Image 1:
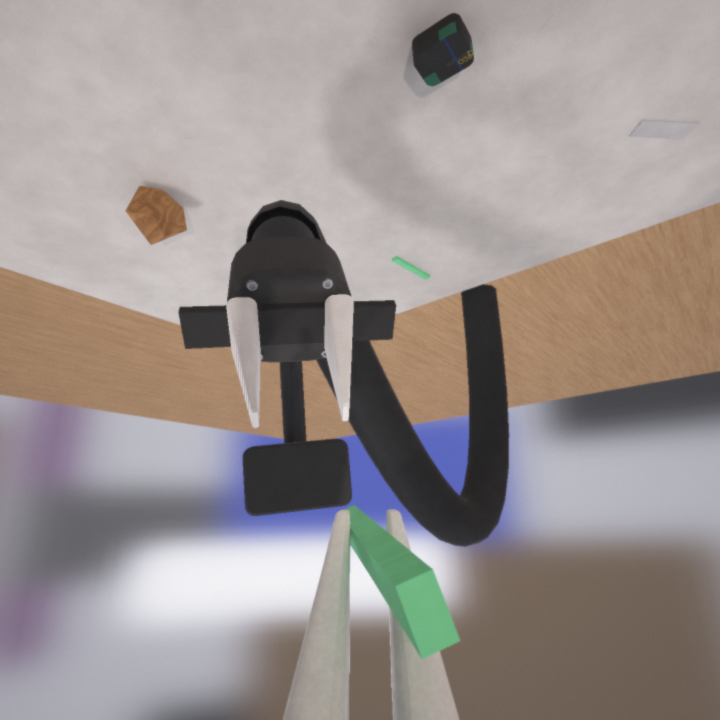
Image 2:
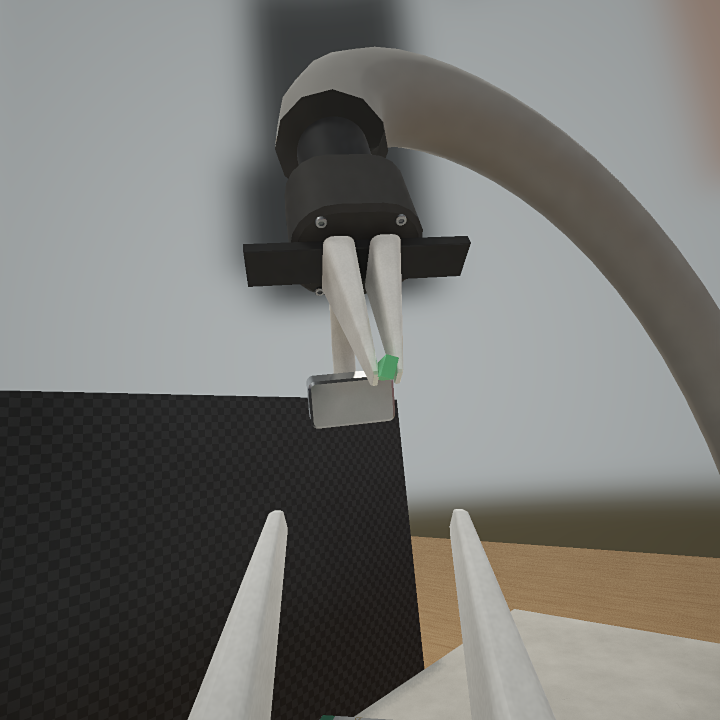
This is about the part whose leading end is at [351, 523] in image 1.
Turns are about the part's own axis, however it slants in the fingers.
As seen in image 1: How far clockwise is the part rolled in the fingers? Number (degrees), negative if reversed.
-20
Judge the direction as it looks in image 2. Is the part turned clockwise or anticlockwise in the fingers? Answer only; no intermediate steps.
clockwise
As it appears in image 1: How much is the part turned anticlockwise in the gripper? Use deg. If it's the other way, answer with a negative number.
20
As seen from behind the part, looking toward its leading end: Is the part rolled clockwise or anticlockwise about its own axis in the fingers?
anticlockwise
